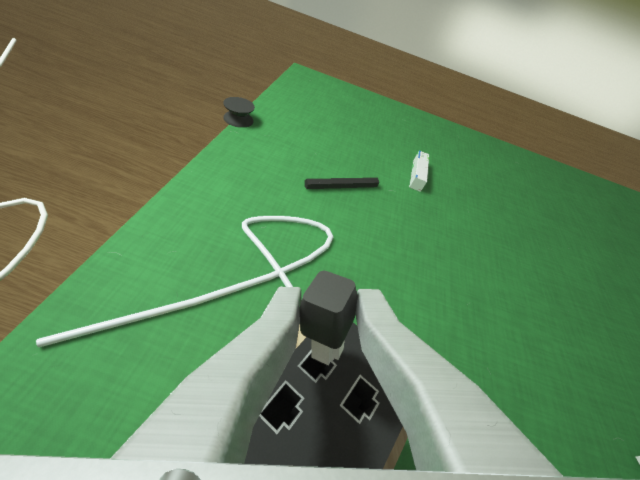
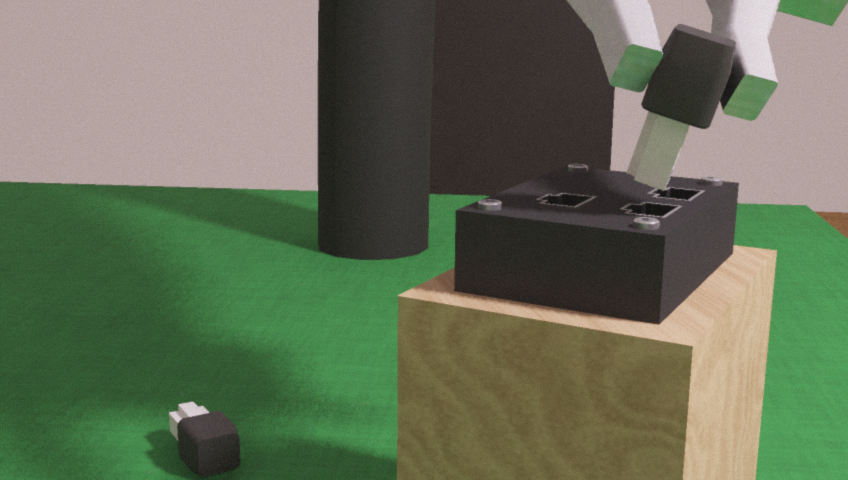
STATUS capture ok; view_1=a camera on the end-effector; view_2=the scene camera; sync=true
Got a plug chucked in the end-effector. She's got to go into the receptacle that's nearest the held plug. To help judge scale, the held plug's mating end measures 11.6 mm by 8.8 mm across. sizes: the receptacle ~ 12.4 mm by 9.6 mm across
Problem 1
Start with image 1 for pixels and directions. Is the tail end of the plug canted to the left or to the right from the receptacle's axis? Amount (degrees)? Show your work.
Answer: Lower end at (326, 348)
30 mm back along its center line: (329, 294)
If it were straight, that would be at (353, 310)
The difference has a component of 22.3 px to the left
At about 3.28 px/mm, that's 22.3 / 3.28 = 6.8 mm
Its tail end leans asin(6.8 / 30) = 13° that way, so its lower end points to the right
Answer: Left, 13 degrees
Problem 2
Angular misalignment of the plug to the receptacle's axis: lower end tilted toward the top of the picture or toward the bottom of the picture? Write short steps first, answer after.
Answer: Lower end at (326, 348)
30 mm back along its center line: (329, 294)
If it were straight, that would be at (353, 310)
The difference has a component of 15.5 px toward the top of the picture
At about 3.04 px/mm, that's 15.5 / 3.04 = 5.1 mm
Its tail end leans asin(5.1 / 30) = 10° that way, so its lower end points toward the bottom of the picture
Answer: Down
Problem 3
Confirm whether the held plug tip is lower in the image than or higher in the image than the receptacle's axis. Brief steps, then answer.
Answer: Lower end at (326, 348), receptacle at (317, 360)
Gap along the axis ≈ 6.9 mm
Pushed straight in, it lands at (322, 354)
Its miss has a component of 5.7 px toward the top of the picture
Scale that way ≈ 2.68 px/mm
Offset = 5.7 / 2.68 = 2.1 mm
Answer: Higher
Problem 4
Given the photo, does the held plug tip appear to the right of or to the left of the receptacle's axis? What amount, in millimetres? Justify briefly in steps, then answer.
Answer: Lower end at (326, 348), receptacle at (317, 360)
Gap along the axis ≈ 6.9 mm
Pushed straight in, it lands at (322, 354)
Its miss has a component of 4.4 px to the right
Scale that way ≈ 2.57 px/mm
Offset = 4.4 / 2.57 = 1.7 mm
Answer: Right, 1.7 mm
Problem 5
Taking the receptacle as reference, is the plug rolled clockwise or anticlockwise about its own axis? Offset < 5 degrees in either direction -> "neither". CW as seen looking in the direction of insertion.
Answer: Anticlockwise
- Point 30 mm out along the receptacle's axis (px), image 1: (341, 326)
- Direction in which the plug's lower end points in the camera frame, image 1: [-0.01, 0.77, 0.64]
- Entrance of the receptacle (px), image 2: (653, 209)
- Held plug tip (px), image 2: (652, 180)
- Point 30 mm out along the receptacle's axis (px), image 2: (662, 69)
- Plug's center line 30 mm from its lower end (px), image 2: (702, 44)
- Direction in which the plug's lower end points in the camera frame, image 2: [-0.26, 0.90, 0.36]
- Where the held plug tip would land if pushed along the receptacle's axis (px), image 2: (650, 211)
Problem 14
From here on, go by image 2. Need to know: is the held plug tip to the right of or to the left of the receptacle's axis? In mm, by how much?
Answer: Left, 0.8 mm
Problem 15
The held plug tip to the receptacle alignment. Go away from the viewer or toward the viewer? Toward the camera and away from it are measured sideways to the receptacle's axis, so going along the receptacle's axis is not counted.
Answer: Away
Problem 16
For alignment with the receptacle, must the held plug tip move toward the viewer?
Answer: No
